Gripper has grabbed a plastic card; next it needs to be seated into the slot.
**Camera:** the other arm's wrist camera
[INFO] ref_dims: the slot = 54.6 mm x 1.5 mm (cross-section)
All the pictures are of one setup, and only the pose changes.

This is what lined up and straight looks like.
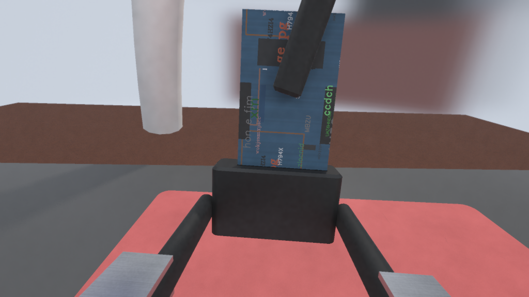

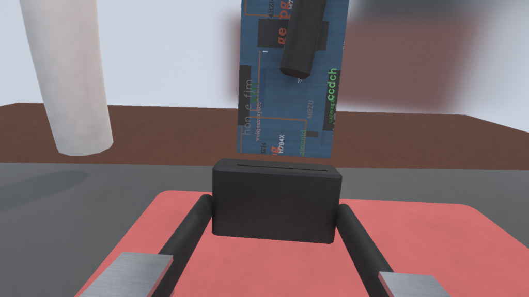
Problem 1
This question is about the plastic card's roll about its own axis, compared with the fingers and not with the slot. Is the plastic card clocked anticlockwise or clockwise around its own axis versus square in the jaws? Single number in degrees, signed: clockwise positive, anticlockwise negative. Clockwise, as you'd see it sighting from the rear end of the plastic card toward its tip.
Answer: 20

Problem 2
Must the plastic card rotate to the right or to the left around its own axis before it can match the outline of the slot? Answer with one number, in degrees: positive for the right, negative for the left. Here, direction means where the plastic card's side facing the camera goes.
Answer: 1

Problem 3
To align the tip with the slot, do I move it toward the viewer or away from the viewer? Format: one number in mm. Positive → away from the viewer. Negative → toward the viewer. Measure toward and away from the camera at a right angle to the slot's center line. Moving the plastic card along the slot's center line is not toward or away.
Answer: 4

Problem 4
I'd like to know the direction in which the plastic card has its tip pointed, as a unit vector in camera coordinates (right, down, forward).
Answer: [-0.05, 0.98, 0.21]

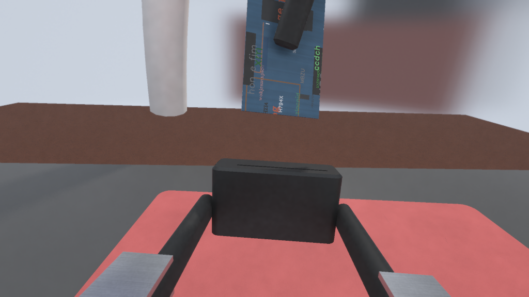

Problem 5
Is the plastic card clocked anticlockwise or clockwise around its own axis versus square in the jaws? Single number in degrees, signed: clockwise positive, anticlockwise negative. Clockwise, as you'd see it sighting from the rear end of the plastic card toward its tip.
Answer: -20

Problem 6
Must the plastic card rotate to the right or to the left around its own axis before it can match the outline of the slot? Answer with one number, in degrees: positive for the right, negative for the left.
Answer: -20

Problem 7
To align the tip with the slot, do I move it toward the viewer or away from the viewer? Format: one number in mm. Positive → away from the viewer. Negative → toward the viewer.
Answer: -17

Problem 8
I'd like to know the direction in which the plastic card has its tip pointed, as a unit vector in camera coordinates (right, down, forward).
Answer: [-0.06, 1.00, 0.01]

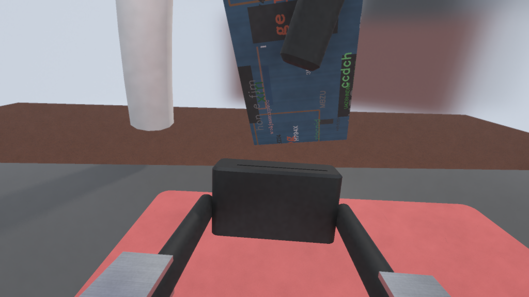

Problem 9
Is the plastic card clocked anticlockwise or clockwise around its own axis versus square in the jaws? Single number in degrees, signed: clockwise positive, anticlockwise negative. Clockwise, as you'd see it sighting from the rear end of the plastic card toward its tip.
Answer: 7

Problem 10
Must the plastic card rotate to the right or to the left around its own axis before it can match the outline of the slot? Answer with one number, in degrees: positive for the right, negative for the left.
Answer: 3

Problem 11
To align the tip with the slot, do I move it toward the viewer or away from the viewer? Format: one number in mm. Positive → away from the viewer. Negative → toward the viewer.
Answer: -1

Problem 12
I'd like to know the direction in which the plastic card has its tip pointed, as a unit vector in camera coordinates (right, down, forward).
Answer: [0.14, 0.76, 0.64]

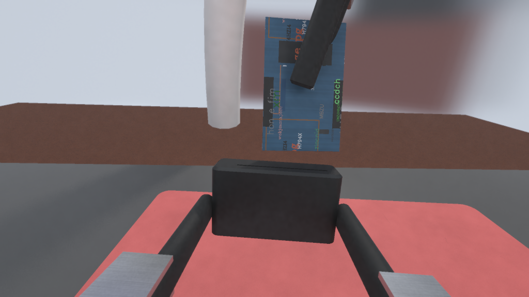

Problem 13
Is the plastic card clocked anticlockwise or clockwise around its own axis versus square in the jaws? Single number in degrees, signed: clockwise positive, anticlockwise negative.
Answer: -24

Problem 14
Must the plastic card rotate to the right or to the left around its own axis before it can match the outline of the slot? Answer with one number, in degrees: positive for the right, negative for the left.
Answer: -8

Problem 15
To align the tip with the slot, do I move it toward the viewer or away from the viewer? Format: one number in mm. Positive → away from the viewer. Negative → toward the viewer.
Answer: -22

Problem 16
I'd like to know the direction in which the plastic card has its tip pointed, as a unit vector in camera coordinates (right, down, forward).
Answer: [-0.02, 1.00, 0.09]

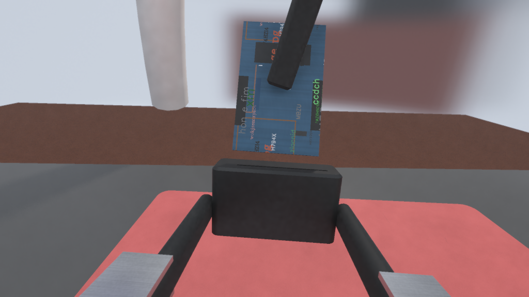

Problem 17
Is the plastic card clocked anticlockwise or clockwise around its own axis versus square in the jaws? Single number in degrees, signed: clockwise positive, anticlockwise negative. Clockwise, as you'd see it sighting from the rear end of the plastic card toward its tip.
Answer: 0

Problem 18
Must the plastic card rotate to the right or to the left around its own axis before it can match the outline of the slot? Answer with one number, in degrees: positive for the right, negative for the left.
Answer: 1

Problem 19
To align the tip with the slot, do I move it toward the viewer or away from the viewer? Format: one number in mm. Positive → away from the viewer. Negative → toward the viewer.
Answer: -6

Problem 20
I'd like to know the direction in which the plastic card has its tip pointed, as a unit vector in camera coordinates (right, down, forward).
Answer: [-0.08, 0.99, -0.08]

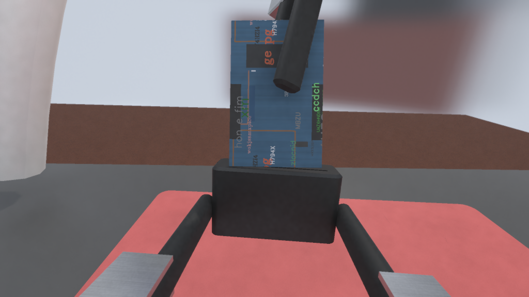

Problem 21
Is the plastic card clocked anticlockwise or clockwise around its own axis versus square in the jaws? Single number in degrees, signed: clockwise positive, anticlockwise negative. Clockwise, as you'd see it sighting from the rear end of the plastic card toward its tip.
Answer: 31

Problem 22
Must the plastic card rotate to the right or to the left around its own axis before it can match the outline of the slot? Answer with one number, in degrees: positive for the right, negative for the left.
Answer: 1

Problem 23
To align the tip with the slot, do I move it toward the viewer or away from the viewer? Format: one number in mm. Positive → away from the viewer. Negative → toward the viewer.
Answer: 5

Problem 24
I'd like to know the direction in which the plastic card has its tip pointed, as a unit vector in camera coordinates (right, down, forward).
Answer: [-0.02, 1.00, 0.00]

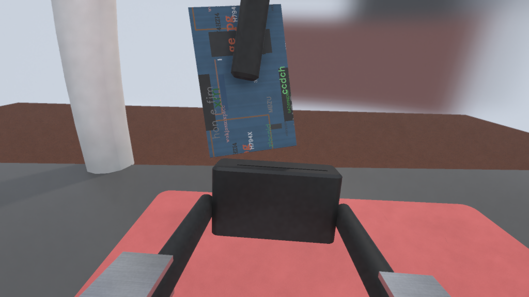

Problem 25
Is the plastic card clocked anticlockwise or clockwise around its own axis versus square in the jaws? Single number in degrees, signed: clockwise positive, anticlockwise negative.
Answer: 0

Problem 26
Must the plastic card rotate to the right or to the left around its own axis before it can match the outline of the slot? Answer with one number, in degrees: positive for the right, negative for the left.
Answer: -13

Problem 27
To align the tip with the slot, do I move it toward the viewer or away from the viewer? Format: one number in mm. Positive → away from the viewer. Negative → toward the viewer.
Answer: -4

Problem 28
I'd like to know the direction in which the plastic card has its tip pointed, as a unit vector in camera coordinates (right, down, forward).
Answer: [0.12, 0.99, 0.09]
